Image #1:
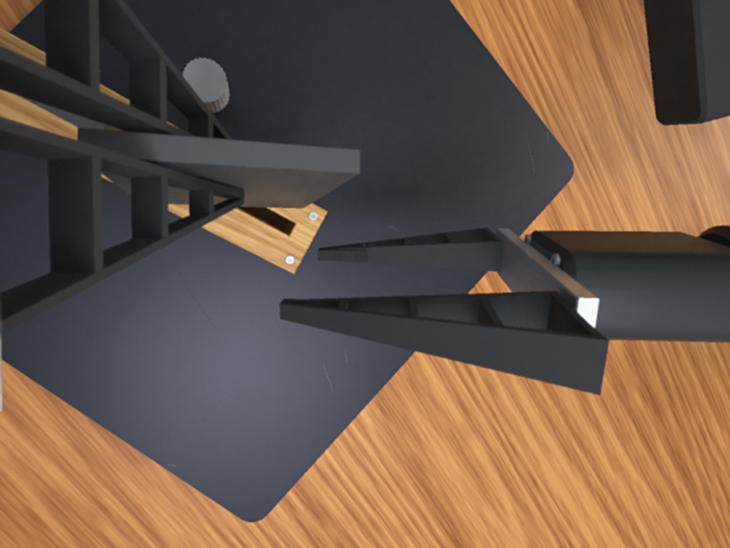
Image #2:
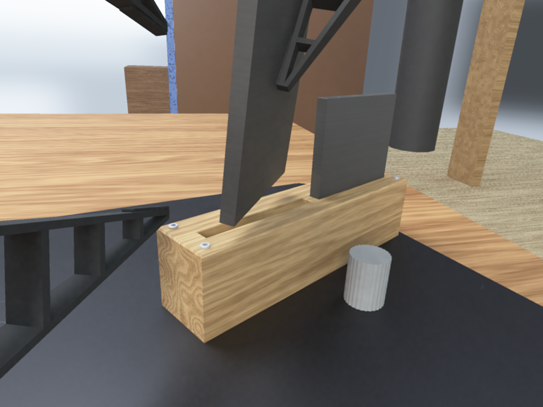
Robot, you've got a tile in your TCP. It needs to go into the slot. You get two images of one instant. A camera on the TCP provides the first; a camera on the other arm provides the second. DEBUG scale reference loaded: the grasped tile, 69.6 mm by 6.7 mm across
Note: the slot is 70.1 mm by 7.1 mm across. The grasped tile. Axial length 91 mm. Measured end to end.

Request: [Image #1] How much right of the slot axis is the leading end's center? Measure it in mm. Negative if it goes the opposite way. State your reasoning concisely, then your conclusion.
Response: Leading end at [226, 198], slot at [226, 194]
Gap along the axis ≈ 11.0 mm
Pushed straight in, it lands at [227, 198]
Its miss has a component of 0.7 px right
Scale that way ≈ 2.2 px/mm
Offset = 0.7 / 2.2 = 0.3 mm
Answer: 0.3

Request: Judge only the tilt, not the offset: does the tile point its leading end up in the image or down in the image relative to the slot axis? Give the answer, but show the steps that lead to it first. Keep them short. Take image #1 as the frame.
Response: Leading end at [226, 198]
50 mm back along its center line: [228, 179]
If it were straight, that would be at [218, 197]
The difference has a component of 17.6 px up in the image
At about 2.96 px/mm, that's 17.6 / 2.96 = 5.9 mm
Its rear end leans asin(5.9 / 50) = 7° that way, so its leading end points down in the image
Answer: Down

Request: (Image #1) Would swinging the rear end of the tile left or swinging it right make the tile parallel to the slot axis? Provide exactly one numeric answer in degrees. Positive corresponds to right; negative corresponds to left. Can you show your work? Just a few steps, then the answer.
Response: Leading end at [226, 198]
50 mm back along its center line: [228, 179]
If it were straight, that would be at [218, 197]
The difference has a component of 10.3 px right
At about 3.03 px/mm, that's 10.3 / 3.03 = 3.4 mm
Its rear end leans asin(3.4 / 50) = 4° that way, so its leading end points left
Answer: -4

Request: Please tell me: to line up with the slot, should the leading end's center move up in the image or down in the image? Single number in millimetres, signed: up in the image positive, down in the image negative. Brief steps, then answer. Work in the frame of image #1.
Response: Leading end at [226, 198], slot at [226, 194]
Gap along the axis ≈ 11.0 mm
Pushed straight in, it lands at [227, 198]
Its miss has a component of 4.7 px down in the image
Scale that way ≈ 2.15 px/mm
Offset = 4.7 / 2.15 = 2.2 mm
Answer: 2.2

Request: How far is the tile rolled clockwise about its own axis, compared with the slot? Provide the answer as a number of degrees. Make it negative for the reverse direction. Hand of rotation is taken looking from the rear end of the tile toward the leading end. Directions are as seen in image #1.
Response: -27

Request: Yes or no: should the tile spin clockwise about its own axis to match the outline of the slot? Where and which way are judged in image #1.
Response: Yes
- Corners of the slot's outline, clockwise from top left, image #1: [157, 148], [296, 223], [289, 235], [150, 162]
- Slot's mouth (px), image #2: [260, 215]
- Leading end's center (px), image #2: [257, 193]
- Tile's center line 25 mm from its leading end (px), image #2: [263, 144]
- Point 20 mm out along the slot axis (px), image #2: [262, 176]
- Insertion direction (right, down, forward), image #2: [-0.04, 0.93, 0.36]
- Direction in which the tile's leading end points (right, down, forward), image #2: [-0.13, 0.89, 0.45]
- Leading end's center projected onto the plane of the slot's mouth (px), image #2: [256, 214]

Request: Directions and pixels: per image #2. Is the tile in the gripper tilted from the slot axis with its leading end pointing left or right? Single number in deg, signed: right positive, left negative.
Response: -5

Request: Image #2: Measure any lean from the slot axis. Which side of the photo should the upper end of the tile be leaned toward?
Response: The left.
